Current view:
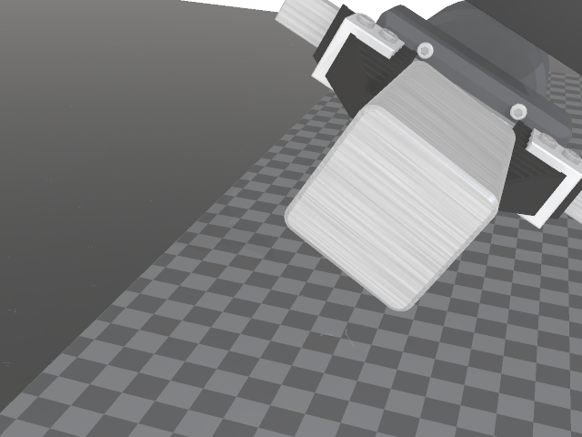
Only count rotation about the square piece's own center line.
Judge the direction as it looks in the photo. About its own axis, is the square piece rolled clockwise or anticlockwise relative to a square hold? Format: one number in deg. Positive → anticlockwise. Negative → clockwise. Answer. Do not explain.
-4
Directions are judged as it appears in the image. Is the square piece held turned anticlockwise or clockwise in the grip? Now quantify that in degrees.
4° clockwise
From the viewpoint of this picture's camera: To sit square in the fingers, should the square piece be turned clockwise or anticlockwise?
Anticlockwise
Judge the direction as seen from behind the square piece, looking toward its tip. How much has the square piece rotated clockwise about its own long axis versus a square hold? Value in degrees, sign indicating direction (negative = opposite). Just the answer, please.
-4
